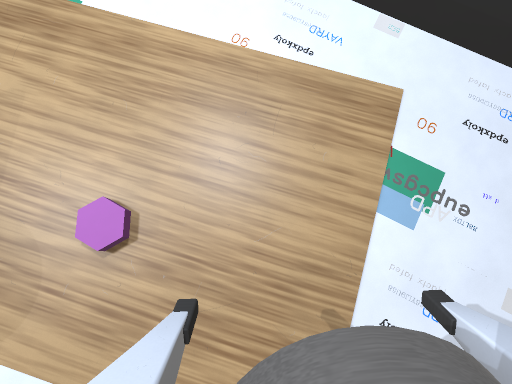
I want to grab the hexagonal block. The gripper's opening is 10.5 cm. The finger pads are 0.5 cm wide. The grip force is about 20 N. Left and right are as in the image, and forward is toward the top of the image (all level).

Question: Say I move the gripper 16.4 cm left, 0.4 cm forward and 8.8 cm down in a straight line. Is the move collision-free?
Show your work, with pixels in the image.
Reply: Path of the gripper's tip: (309, 301) to (75, 278)
Height above the table: 12.7 cm to 3.9 cm
Nothing is in the way.
Answer: Yes.
